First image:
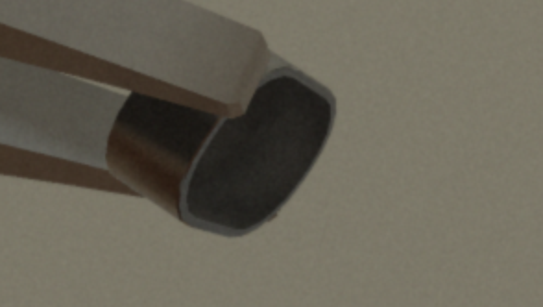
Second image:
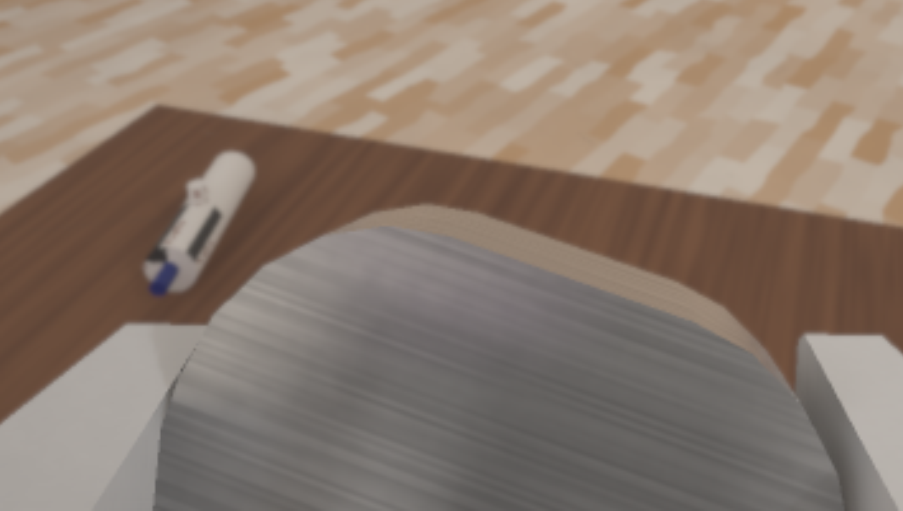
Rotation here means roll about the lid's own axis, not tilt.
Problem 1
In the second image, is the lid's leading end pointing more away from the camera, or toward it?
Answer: Away
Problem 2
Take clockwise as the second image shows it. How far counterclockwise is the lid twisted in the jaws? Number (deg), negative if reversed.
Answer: -17
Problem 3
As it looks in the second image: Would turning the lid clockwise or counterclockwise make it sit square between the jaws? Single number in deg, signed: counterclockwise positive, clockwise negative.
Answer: 17
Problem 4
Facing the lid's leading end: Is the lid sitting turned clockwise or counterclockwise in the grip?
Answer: Counterclockwise
